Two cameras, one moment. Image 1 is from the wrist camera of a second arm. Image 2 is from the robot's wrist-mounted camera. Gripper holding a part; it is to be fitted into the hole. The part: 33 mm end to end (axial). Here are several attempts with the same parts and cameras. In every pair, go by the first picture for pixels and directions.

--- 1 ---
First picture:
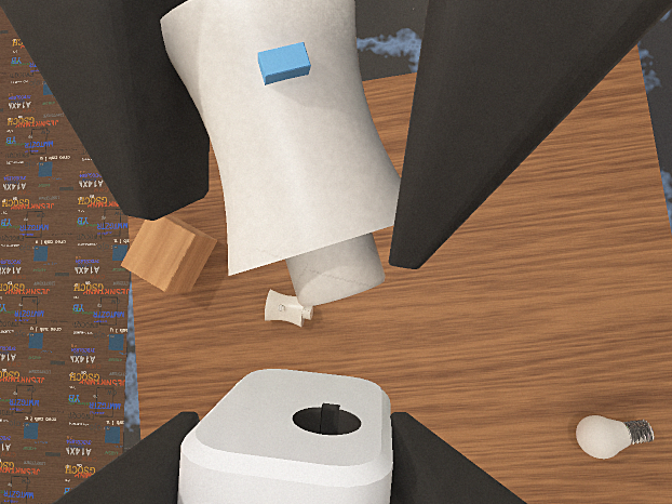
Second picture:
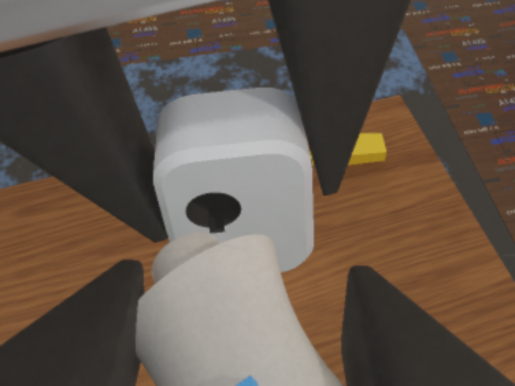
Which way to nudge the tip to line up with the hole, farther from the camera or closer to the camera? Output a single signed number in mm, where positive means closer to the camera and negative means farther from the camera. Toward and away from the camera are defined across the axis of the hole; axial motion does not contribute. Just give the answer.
-18

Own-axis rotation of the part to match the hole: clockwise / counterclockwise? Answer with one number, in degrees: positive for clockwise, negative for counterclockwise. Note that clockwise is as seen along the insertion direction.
16

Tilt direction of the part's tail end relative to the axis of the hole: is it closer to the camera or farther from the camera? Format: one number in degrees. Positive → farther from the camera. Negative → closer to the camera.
1

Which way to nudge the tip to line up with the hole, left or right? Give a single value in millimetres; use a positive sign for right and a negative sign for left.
-1

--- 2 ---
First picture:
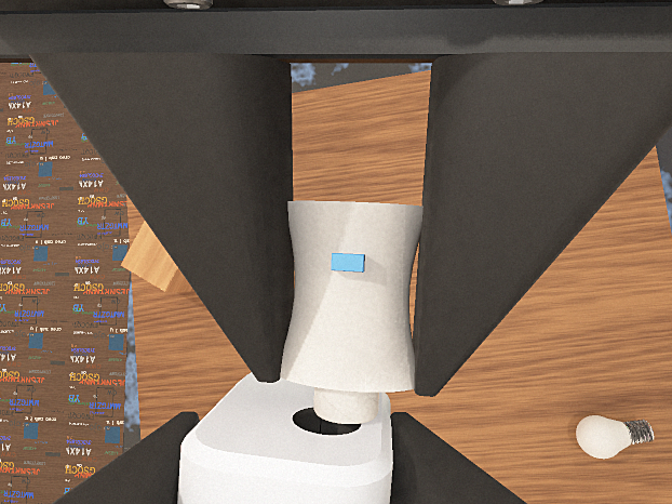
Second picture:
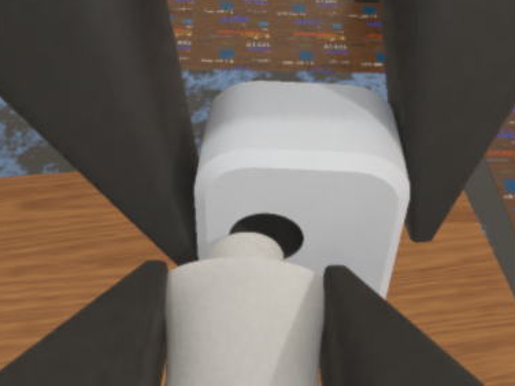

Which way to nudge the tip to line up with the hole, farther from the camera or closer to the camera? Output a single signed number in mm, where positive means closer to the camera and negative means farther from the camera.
3

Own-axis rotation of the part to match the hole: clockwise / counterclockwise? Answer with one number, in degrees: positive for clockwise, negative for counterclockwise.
-2

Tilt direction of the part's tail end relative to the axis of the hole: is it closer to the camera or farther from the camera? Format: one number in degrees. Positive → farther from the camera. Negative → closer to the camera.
0

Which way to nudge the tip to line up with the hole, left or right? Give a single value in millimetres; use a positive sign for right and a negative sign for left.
-3

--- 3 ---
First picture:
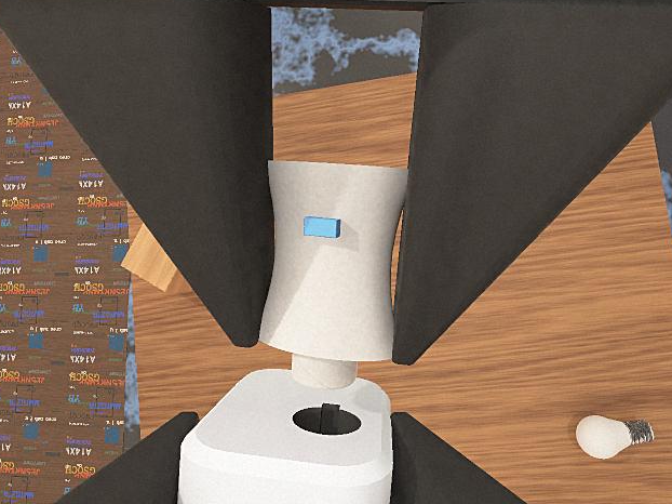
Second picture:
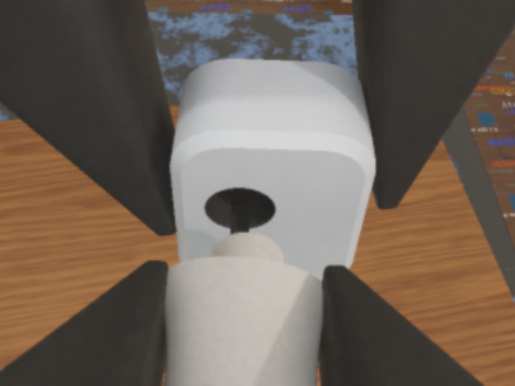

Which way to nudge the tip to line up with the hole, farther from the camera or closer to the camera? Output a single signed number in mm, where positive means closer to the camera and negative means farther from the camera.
3

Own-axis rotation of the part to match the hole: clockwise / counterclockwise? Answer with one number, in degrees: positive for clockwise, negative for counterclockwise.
-9

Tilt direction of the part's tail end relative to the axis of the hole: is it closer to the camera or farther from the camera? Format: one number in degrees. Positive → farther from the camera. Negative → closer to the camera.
-6

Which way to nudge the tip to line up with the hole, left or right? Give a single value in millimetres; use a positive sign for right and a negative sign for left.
1
